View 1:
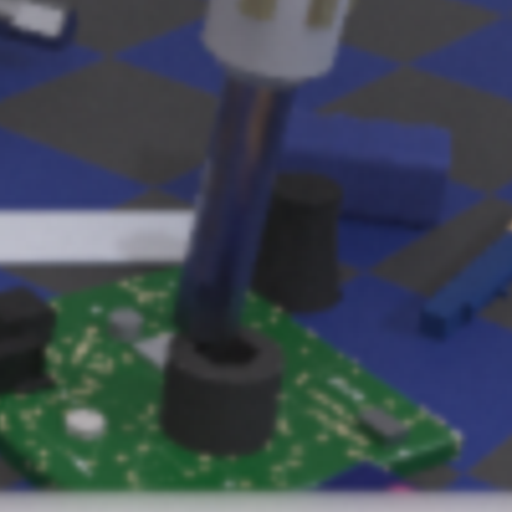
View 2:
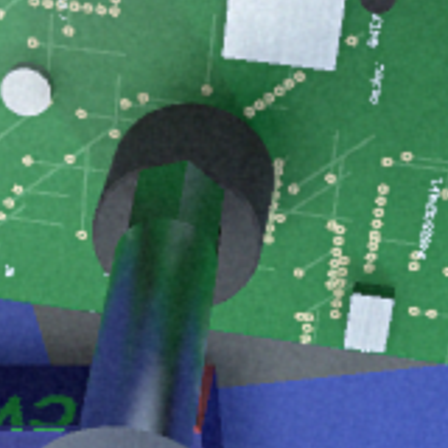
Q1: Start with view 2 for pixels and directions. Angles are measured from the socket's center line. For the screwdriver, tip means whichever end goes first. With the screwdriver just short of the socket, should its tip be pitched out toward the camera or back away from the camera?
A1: Back away from the camera
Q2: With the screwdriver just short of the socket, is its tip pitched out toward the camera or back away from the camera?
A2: Out toward the camera
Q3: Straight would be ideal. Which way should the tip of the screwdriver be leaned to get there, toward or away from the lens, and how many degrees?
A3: Away from the lens, 4°
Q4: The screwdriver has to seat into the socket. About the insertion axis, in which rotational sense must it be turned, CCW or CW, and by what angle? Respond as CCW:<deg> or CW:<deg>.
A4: CCW:9
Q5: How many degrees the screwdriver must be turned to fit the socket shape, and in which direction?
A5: 9° counterclockwise
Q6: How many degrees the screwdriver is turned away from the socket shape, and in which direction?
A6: 9° clockwise
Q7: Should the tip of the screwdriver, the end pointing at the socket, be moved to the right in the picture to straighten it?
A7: Yes
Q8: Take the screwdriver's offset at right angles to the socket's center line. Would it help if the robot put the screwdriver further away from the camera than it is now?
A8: Yes
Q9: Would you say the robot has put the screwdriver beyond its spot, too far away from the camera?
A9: No
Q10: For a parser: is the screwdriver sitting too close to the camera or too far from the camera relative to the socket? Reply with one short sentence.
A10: It is too close to the camera.
